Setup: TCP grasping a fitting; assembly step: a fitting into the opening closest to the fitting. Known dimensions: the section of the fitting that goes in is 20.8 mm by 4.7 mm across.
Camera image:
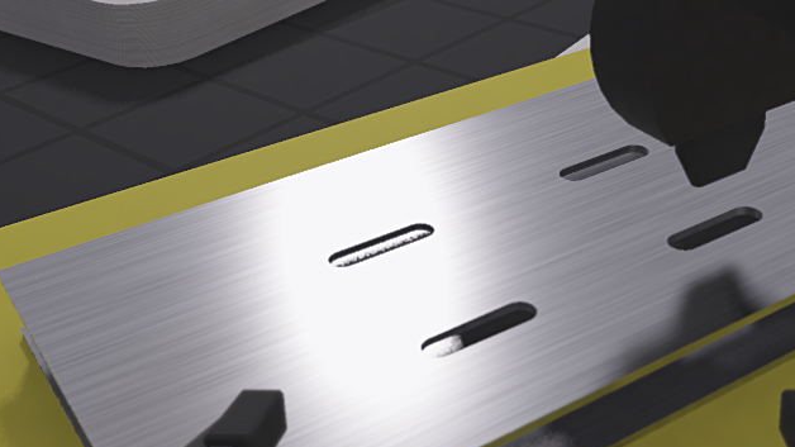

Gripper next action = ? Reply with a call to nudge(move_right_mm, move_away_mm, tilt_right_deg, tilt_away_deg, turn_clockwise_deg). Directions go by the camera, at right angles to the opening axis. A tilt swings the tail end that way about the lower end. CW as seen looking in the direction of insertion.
nudge(0.0, 0.0, 0, 0, 0)

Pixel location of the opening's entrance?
(715, 227)

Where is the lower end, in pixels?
(718, 175)

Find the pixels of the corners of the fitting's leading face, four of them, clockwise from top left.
(687, 183), (738, 162), (749, 168), (697, 188)

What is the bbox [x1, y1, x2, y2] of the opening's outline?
[667, 206, 762, 250]

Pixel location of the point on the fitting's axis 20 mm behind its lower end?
(724, 75)

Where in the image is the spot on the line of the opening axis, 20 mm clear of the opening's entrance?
(720, 134)

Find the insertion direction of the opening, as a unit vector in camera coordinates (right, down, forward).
[0.03, 0.79, 0.61]

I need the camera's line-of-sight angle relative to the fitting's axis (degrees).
62

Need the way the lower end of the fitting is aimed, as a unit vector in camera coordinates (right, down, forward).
[0.03, 0.79, 0.61]

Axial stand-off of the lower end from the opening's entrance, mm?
11.5 mm

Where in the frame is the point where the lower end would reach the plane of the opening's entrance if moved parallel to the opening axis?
(715, 227)
